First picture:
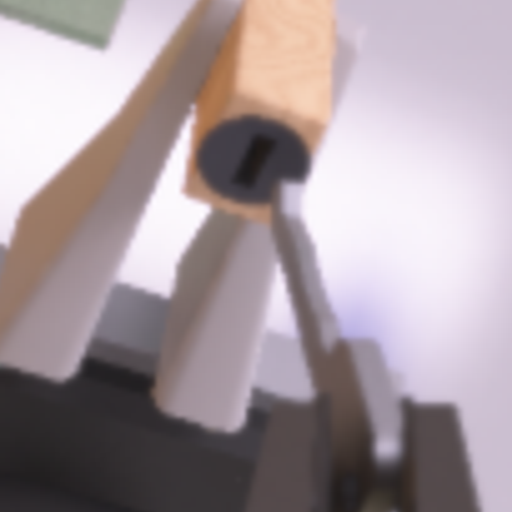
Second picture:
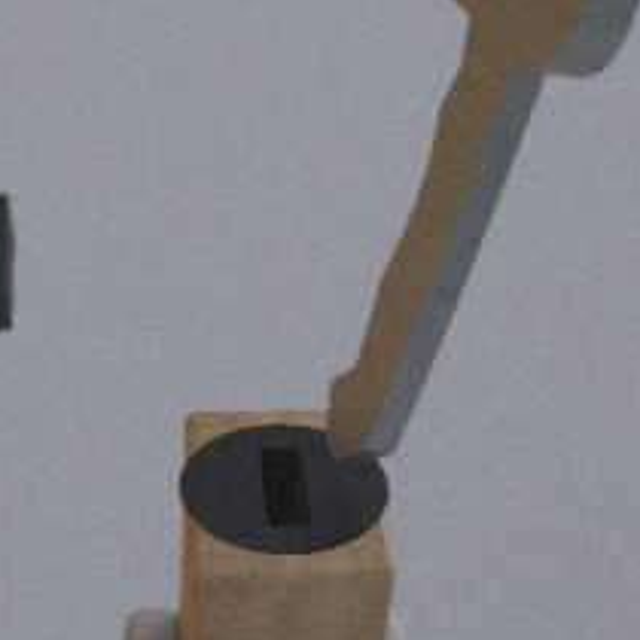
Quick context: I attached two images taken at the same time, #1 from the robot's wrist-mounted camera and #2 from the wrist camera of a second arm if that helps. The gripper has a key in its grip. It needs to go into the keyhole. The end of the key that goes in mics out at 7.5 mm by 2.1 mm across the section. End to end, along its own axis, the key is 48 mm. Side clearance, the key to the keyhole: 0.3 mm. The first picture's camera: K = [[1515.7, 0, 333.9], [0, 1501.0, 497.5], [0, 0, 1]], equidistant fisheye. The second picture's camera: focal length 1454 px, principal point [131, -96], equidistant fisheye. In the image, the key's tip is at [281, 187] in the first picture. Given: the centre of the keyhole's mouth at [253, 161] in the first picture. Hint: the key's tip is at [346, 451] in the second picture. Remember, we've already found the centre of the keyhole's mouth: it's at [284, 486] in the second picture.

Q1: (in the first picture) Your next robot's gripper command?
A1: Swing the key's back end 13.6 deg to the left and 4.3 deg toward the viewer, pivoting on its leading end. Roll it 9.5 deg clockwise, as seen from its back end. Move the key 3.5 mm to the left and 1.3 mm toward the viewer. Then slide it straight in.
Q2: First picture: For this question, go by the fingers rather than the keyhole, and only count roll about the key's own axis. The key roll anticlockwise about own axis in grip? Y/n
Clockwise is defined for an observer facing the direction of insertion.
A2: no
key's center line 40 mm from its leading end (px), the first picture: [356, 458]
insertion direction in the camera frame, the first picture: [0.02, -0.77, 0.64]
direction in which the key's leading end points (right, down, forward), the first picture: [-0.21, -0.81, 0.55]
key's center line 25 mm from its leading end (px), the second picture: [480, 103]
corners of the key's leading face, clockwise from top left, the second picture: [325, 439], [356, 441], [366, 463], [335, 461]
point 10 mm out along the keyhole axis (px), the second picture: [292, 360]
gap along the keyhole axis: 2.9 mm
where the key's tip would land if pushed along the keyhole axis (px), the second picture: [342, 485]
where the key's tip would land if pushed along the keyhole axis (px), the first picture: [283, 172]
